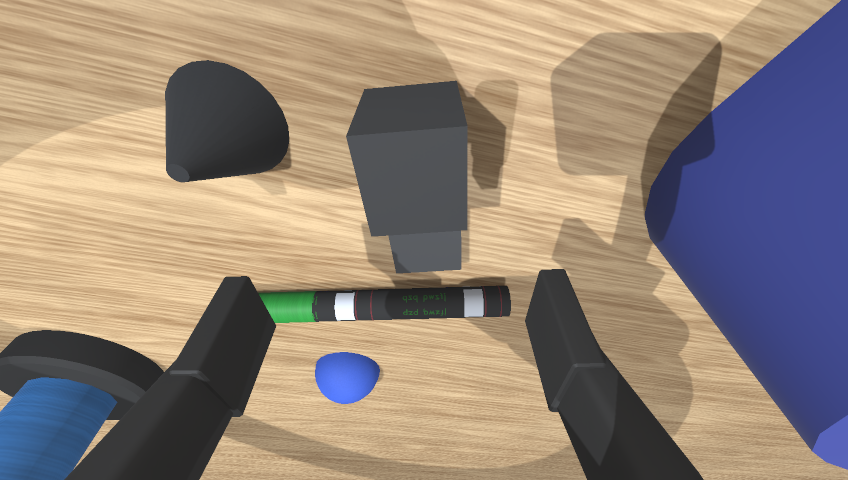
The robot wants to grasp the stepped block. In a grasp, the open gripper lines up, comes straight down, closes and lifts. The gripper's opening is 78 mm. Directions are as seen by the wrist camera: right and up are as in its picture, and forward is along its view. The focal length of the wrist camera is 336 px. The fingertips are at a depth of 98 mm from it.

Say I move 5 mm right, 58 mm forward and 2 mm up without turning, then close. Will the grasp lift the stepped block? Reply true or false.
false

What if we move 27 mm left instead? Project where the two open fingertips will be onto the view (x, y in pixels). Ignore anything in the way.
(172, 302) and (437, 296)

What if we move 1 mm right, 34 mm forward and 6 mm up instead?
(308, 271) and (506, 266)

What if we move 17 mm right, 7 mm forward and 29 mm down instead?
(327, 391) and (578, 387)
